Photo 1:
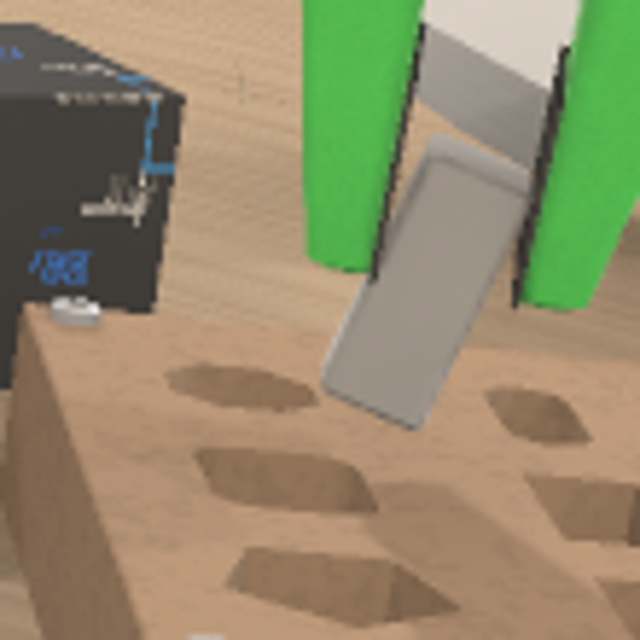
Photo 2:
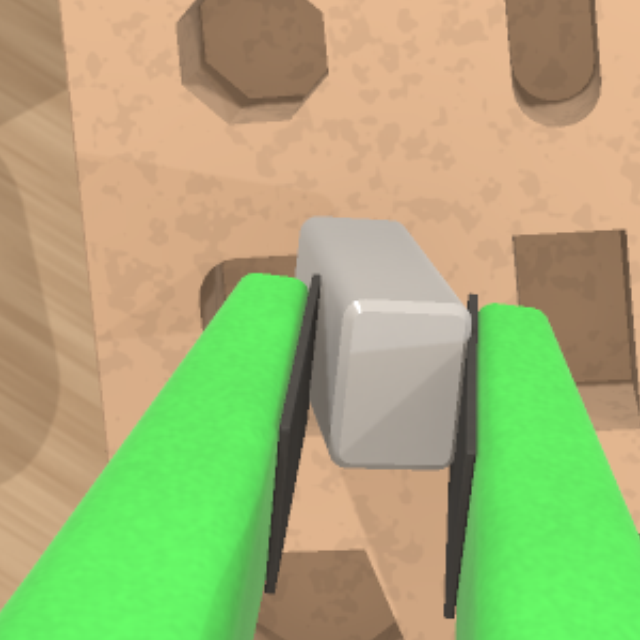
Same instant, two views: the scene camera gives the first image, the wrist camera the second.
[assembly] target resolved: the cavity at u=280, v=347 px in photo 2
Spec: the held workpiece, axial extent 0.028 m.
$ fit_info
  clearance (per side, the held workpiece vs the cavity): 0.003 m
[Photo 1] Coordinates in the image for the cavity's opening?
(286, 480)
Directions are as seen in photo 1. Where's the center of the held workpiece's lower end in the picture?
(369, 399)
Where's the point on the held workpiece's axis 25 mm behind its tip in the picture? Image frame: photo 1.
(471, 188)
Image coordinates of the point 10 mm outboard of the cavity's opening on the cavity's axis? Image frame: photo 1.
(300, 390)
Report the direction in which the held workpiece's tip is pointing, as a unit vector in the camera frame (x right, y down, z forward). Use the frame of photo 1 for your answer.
[-0.37, 0.88, 0.30]
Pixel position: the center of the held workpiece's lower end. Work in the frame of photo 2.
(347, 286)
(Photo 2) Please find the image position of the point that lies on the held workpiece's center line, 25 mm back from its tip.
(395, 375)
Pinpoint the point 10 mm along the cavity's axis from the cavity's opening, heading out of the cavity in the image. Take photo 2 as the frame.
(266, 384)
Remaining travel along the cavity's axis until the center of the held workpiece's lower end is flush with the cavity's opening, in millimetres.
7.2 mm
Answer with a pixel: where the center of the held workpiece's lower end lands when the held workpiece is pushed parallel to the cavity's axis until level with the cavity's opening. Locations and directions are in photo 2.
(354, 263)
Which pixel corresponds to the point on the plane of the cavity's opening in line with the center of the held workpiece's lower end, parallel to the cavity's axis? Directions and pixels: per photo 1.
(359, 462)
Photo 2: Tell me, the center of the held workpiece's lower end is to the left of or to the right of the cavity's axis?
right
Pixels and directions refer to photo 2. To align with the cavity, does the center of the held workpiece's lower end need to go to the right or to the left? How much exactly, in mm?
left, 4.6 mm
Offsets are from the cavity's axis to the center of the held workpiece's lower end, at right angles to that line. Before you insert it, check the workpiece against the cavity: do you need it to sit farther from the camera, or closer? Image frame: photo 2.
Farther
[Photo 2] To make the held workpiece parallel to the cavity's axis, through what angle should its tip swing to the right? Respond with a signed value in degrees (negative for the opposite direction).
+14.9
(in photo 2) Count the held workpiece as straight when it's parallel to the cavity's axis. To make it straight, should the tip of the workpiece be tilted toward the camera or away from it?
The tip should be tilted 6.9° toward the camera.
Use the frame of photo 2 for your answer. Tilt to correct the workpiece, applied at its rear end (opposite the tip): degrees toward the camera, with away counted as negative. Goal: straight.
-6.9°
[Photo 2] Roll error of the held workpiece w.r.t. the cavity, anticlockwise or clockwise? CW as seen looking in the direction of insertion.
clockwise
